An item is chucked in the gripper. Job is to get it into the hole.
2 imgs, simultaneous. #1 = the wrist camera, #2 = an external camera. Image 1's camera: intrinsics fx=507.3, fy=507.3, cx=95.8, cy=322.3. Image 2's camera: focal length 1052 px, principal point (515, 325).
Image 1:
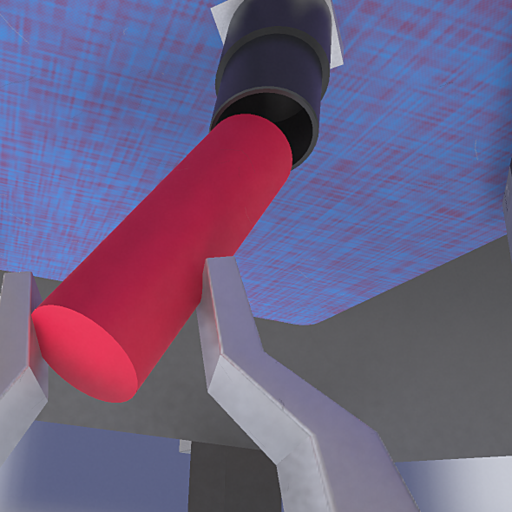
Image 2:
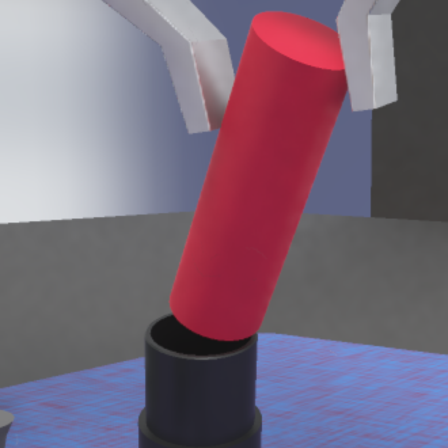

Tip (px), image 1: (246, 158)
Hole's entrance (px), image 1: (261, 136)
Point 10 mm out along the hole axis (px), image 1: (258, 159)
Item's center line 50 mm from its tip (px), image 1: (160, 261)
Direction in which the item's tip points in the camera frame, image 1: [0.55, -0.64, 0.55]
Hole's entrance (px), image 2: (201, 332)
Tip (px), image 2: (216, 309)
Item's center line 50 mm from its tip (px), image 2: (267, 155)
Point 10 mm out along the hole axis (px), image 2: (202, 298)
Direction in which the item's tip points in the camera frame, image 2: [-0.40, 0.74, 0.54]
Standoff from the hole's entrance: 6.2 mm
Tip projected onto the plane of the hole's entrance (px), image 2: (216, 329)
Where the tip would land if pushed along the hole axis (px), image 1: (249, 144)

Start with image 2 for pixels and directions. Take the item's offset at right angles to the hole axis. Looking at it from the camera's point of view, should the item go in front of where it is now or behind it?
front

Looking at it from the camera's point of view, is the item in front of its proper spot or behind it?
behind

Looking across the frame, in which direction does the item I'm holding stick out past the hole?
To the right.

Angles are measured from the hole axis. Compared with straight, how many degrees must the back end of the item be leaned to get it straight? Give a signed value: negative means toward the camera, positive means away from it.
+14°

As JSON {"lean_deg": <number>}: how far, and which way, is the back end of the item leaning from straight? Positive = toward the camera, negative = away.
{"lean_deg": 14}

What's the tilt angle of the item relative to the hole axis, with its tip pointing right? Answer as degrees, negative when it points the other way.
-13

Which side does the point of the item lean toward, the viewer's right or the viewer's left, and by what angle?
The viewer's left, 13°

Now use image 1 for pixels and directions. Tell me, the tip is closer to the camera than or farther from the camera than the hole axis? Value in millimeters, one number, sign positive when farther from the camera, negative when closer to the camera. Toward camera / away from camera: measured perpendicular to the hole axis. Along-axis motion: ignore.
2.8

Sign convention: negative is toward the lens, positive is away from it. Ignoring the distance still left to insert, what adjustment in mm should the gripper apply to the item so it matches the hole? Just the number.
-2.8
